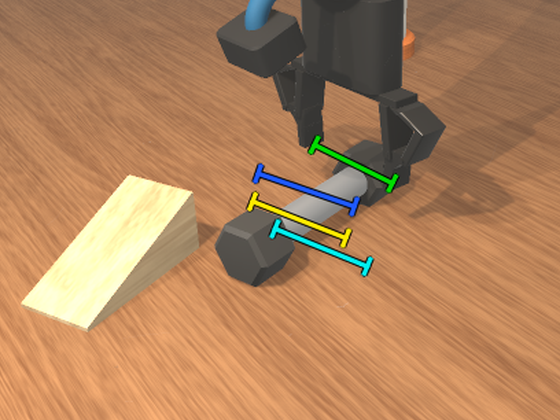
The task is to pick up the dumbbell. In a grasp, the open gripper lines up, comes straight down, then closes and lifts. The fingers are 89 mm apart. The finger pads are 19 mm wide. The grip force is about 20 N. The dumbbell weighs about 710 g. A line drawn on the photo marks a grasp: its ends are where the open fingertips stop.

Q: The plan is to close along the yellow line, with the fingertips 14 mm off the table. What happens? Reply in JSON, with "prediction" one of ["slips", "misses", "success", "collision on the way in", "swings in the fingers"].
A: {"prediction": "success"}
